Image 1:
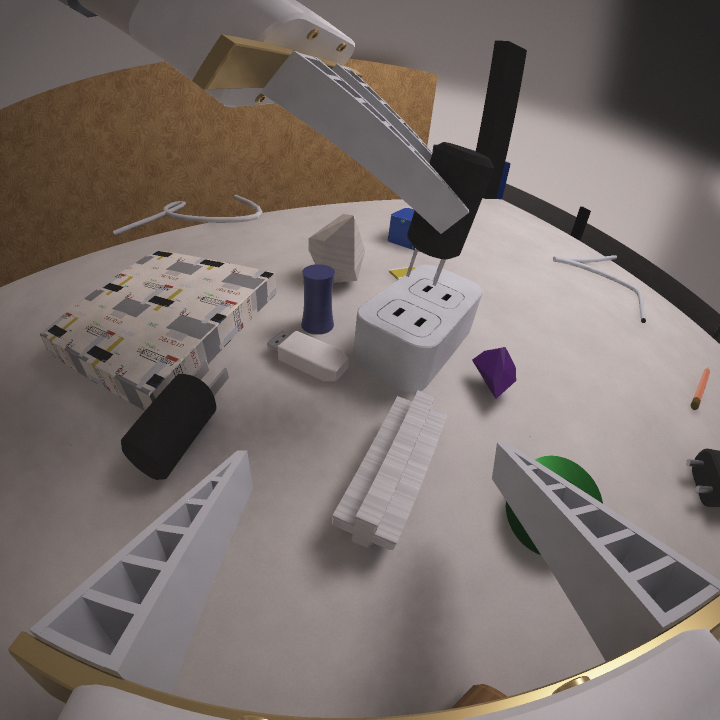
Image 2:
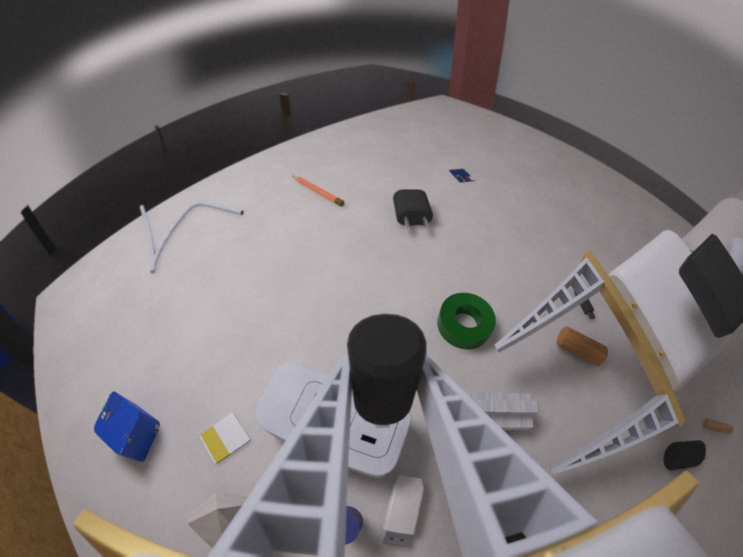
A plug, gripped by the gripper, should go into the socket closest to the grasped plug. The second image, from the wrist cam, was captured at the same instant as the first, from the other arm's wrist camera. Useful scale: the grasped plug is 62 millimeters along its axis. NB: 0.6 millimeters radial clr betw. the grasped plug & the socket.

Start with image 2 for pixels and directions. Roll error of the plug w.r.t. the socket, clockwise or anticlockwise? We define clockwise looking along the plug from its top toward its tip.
Anticlockwise
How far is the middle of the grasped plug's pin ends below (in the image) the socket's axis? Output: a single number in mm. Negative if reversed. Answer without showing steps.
-2
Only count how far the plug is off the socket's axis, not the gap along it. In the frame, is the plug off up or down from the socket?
up
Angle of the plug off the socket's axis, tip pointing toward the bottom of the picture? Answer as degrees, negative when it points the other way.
7
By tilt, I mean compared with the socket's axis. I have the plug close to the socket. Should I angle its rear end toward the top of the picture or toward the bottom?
Bottom
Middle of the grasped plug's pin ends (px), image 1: (421, 278)
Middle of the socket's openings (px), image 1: (409, 317)
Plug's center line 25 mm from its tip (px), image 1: (438, 230)
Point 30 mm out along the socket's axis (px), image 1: (420, 264)
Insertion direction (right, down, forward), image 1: [-0.08, 0.74, 0.67]
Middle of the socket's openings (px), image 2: (372, 428)
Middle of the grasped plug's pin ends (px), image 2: (381, 414)
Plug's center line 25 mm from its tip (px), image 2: (383, 392)
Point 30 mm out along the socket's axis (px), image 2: (373, 416)
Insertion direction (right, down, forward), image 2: [0.00, 0.65, 0.76]
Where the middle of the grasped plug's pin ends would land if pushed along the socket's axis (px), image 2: (380, 425)
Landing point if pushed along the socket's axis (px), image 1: (412, 322)
